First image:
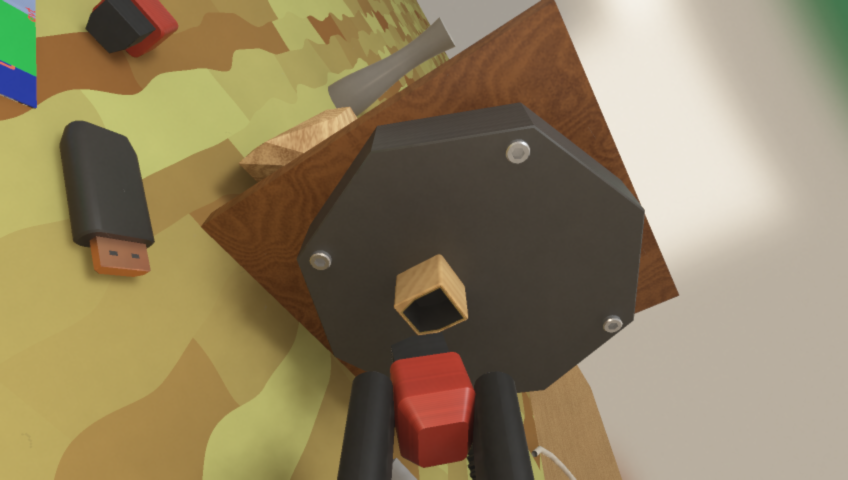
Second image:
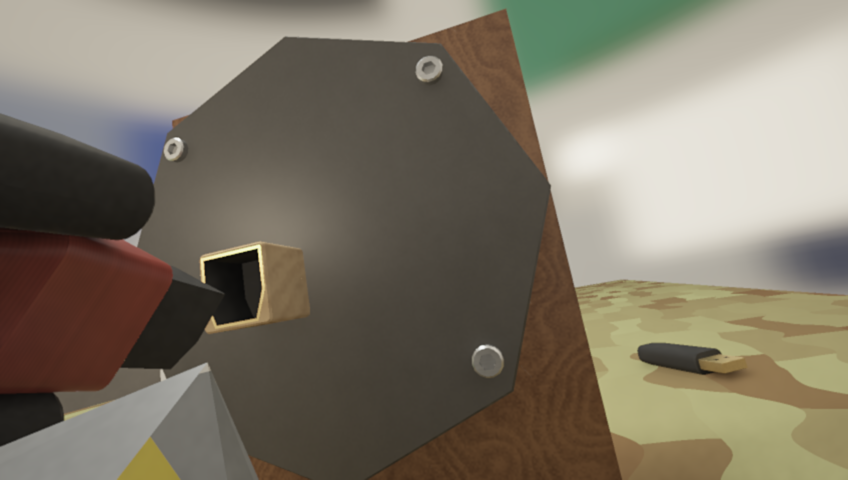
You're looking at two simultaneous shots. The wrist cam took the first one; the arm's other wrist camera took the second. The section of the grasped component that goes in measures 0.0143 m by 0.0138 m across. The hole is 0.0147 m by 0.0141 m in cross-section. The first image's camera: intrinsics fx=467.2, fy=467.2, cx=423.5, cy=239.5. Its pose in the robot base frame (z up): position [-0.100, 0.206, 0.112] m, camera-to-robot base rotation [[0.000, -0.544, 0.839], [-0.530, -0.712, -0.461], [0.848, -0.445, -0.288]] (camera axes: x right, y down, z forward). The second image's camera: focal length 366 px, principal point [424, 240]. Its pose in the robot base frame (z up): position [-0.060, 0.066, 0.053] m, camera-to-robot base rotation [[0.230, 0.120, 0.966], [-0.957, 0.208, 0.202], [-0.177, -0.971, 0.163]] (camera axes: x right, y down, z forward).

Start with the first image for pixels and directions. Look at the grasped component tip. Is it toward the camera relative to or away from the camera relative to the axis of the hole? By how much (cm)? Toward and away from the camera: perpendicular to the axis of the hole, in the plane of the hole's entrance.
away, 0.3 cm
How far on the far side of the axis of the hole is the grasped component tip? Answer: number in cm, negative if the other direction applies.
0.3
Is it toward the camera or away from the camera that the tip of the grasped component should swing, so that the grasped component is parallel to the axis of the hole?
toward
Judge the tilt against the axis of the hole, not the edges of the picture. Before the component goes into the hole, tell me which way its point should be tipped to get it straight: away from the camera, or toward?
Toward
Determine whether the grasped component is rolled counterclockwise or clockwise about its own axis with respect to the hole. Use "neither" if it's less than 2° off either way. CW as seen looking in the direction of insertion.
clockwise
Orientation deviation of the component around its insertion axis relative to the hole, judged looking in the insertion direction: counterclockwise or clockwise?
clockwise
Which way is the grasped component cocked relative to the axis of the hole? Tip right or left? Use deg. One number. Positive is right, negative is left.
-12
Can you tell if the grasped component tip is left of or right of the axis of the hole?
left
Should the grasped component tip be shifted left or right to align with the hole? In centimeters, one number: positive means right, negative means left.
0.4
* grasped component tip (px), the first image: [416, 354]
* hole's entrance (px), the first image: [431, 313]
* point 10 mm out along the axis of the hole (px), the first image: [431, 336]
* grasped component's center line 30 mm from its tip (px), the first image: [441, 440]
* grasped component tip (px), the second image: [177, 317]
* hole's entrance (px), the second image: [233, 287]
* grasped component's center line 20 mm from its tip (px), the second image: [39, 292]
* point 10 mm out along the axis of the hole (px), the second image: [194, 288]
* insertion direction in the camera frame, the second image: [0.23, 0.12, 0.97]
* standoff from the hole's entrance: 1.4 cm
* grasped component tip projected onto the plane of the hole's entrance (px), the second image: [236, 312]
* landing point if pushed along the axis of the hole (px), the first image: [417, 320]
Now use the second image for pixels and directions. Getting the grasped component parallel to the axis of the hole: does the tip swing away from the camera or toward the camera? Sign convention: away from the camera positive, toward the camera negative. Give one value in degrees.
2
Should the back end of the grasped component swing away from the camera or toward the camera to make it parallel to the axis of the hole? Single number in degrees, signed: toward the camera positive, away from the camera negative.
2
